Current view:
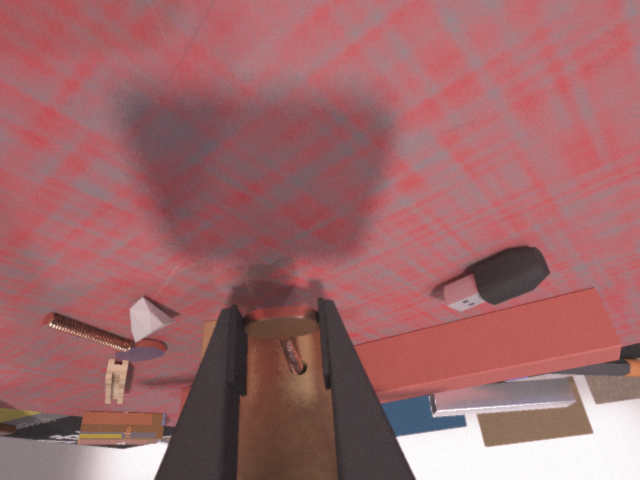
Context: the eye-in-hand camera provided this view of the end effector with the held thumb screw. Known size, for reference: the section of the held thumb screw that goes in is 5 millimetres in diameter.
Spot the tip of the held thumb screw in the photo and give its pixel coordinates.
[296, 367]
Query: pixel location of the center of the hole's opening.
[299, 367]
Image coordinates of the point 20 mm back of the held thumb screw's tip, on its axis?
[290, 348]
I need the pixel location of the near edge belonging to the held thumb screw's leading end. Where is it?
[298, 374]
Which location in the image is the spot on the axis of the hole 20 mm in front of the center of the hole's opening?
[293, 348]
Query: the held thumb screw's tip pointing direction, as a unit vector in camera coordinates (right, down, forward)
[0.05, 0.54, 0.84]
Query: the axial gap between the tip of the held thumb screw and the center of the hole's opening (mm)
0.2
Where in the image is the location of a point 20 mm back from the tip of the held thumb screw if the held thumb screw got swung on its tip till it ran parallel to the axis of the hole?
[289, 348]
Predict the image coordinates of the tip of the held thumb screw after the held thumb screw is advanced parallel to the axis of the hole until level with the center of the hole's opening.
[296, 367]
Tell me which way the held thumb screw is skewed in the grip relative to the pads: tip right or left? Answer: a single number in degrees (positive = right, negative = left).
0
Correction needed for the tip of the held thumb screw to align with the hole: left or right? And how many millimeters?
1.2 mm right
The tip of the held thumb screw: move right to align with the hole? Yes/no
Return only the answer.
yes
